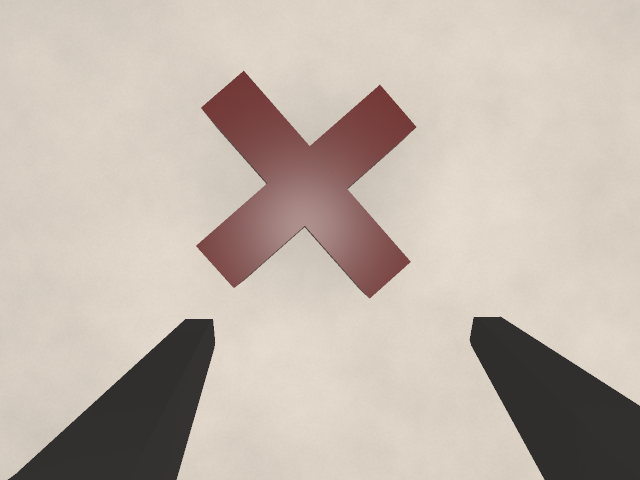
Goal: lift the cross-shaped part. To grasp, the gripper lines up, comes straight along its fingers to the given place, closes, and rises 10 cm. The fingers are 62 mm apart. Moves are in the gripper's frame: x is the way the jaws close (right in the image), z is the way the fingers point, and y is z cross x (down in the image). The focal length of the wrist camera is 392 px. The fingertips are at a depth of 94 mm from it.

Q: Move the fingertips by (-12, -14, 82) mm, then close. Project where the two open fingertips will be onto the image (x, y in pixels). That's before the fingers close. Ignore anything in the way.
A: (223, 191) and (370, 192)

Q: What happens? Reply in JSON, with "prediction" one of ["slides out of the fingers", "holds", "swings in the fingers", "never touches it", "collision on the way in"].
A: {"prediction": "holds"}
